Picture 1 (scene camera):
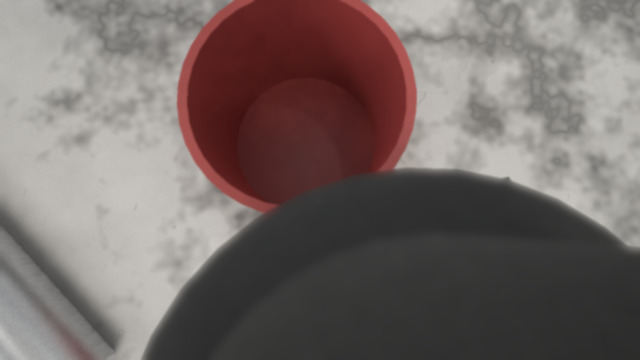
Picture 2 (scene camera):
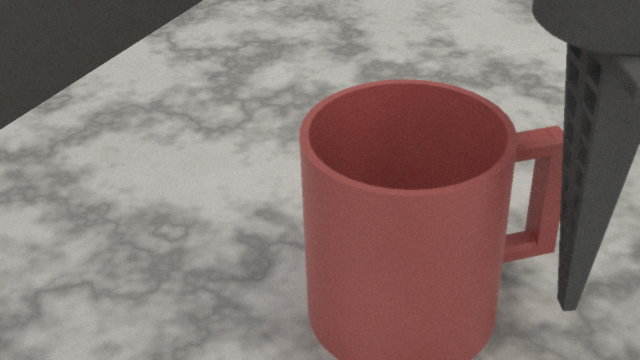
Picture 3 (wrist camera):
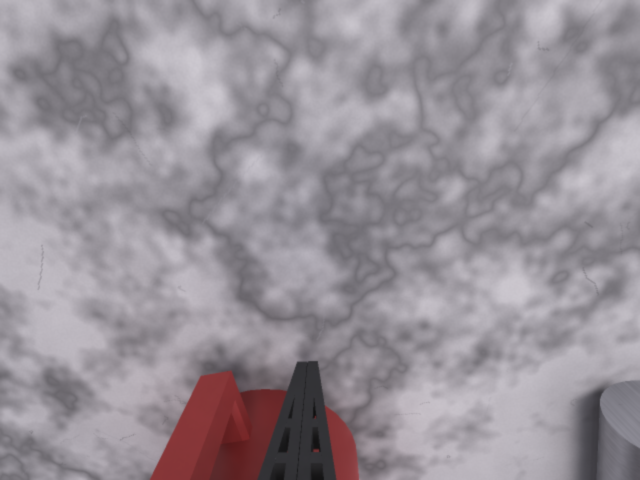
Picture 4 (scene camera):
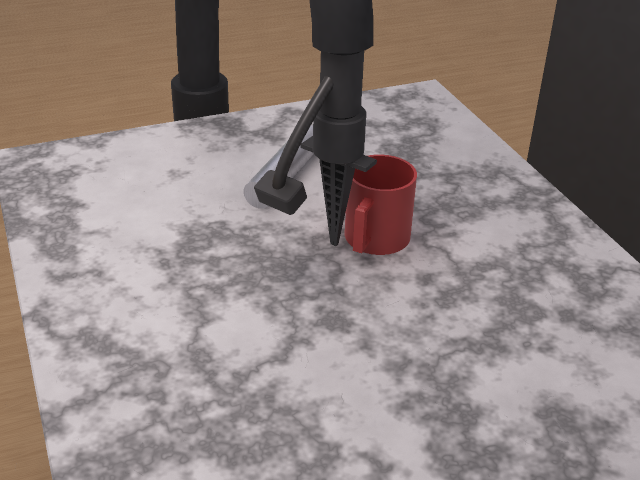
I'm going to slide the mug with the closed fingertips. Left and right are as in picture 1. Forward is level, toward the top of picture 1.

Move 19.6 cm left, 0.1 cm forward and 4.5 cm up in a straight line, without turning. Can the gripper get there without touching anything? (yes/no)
yes
